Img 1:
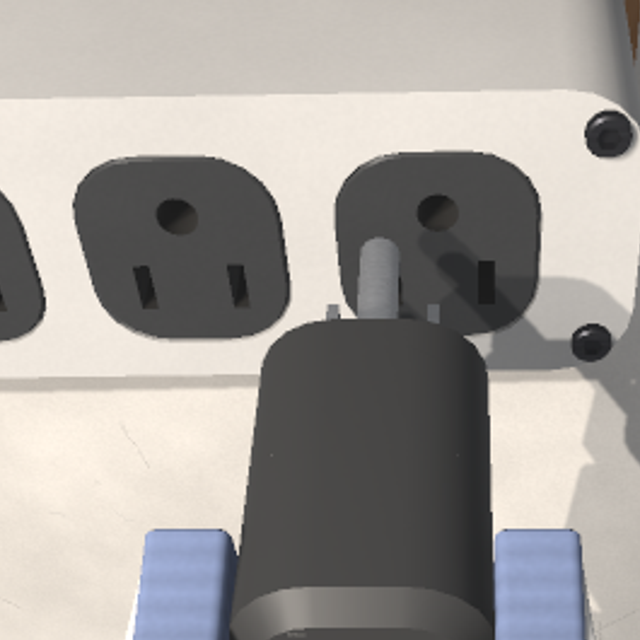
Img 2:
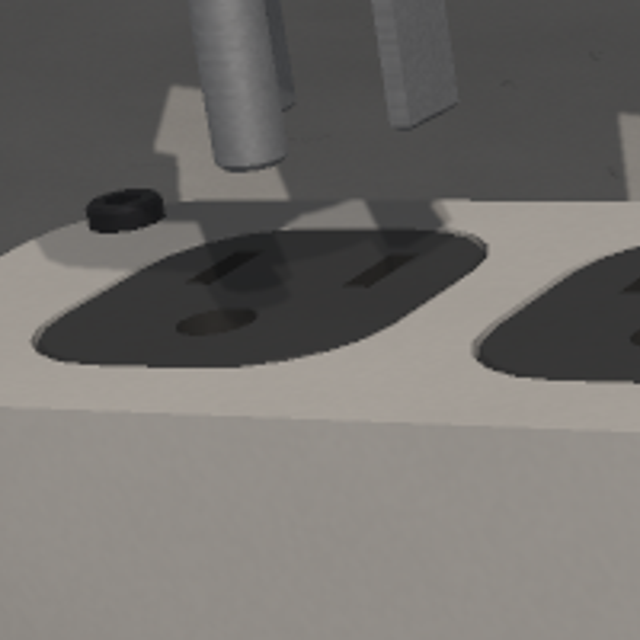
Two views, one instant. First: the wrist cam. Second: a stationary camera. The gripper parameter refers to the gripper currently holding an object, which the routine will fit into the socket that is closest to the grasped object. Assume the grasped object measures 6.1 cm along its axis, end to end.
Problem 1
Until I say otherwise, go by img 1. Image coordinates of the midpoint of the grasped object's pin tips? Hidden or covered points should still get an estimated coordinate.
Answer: (382, 290)
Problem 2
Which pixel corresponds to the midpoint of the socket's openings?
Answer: (439, 251)
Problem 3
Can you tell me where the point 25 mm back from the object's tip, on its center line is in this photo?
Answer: (375, 432)
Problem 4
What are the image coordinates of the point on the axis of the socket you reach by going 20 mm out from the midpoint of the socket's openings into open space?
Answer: (437, 350)
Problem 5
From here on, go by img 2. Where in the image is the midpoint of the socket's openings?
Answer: (262, 293)
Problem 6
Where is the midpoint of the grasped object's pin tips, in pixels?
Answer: (301, 140)
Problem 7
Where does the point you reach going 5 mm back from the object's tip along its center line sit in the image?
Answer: (289, 63)
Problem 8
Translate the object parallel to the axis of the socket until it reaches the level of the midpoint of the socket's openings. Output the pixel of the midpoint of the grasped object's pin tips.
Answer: (331, 307)
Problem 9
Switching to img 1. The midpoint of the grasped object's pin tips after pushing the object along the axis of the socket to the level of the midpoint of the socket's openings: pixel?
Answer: (385, 235)
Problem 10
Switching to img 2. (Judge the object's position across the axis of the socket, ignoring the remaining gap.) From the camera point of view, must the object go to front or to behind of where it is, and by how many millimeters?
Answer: To behind, 6 mm
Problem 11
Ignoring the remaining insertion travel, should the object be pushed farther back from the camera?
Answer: Yes.
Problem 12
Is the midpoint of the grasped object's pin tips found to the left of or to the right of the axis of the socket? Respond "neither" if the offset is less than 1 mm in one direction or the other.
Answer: Right
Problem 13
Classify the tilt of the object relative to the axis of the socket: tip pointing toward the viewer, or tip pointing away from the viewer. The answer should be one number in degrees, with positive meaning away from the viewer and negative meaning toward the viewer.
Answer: -1.3
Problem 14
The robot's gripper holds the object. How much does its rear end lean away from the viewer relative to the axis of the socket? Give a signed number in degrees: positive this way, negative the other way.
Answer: 1.3
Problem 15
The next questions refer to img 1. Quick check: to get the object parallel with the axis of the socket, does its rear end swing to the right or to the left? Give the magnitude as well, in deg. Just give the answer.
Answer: 0.2° left
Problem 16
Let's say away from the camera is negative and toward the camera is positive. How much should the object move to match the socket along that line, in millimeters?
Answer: -2 mm
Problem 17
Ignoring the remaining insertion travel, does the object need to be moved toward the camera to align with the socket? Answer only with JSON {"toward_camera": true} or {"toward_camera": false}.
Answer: {"toward_camera": false}
